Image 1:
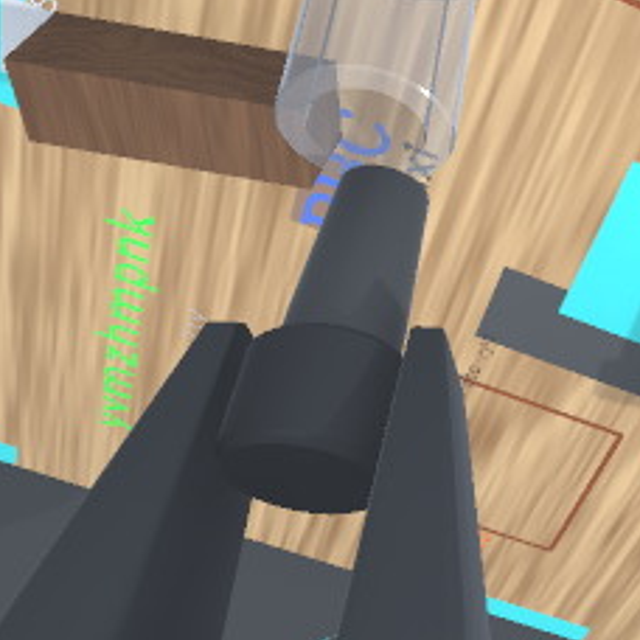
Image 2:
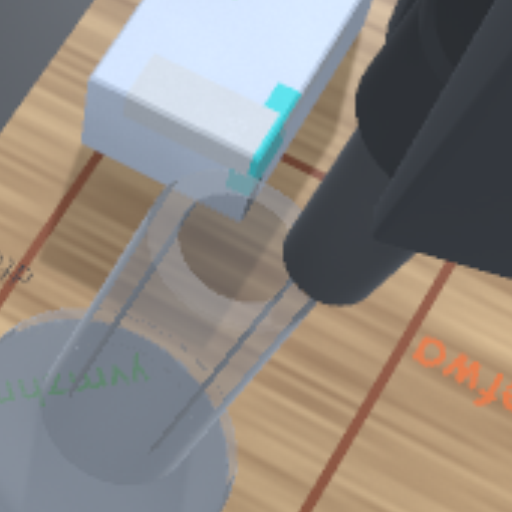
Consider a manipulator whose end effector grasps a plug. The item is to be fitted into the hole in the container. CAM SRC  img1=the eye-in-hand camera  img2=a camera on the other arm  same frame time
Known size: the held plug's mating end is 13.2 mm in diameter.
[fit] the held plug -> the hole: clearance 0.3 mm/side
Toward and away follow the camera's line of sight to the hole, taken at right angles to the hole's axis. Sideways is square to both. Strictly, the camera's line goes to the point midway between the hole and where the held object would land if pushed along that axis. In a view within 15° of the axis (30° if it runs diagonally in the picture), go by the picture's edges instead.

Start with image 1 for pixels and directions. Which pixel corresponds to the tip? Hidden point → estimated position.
x=383, y=194
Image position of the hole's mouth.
x=366, y=129
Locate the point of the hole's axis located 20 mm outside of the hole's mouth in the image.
x=337, y=268
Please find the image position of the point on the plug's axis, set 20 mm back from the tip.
x=345, y=328
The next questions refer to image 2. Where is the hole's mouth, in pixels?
x=238, y=247
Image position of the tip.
x=330, y=260
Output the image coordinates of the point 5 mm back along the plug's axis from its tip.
x=351, y=237
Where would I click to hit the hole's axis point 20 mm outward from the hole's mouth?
x=322, y=134
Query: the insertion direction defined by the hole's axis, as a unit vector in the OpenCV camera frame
[-0.22, 0.40, 0.89]
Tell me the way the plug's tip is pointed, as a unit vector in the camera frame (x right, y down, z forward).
[-0.19, 0.35, 0.92]
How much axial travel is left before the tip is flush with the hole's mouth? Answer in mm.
2 mm
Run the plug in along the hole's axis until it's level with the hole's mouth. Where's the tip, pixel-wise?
x=323, y=269
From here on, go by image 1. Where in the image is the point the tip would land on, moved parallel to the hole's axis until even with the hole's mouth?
x=386, y=183
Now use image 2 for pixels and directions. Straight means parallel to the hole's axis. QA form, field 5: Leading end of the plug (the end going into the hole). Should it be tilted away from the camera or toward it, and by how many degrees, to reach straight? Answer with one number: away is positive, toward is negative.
-4°
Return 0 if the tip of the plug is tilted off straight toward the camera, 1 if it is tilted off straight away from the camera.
1
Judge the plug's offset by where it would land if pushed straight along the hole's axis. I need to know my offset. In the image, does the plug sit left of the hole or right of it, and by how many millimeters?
Right of it, 9 mm
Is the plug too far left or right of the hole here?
right
